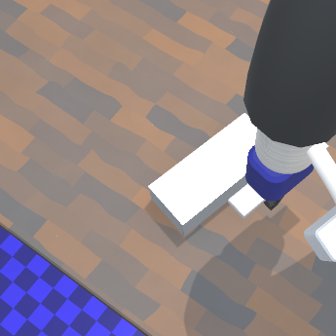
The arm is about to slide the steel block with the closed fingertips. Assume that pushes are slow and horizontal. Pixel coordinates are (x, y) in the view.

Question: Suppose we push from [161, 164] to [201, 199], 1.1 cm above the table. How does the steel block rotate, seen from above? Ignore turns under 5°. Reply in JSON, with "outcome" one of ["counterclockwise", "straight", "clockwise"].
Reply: {"outcome": "counterclockwise"}
